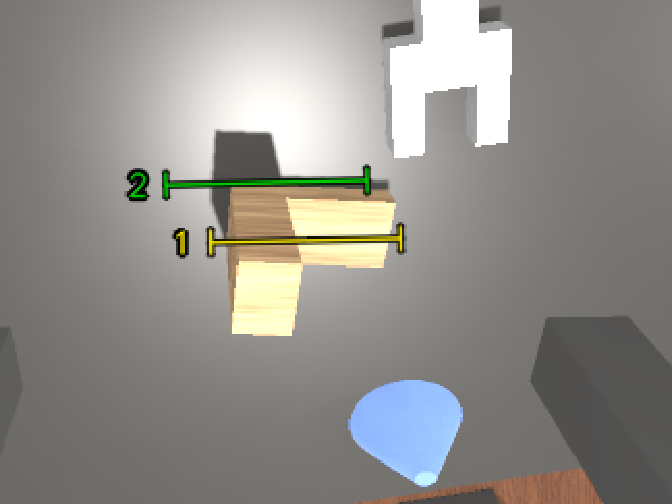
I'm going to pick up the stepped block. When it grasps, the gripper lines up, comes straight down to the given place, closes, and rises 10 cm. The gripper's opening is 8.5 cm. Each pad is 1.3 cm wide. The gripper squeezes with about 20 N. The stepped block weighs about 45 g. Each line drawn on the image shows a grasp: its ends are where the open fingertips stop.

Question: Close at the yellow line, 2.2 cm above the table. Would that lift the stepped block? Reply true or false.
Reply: true
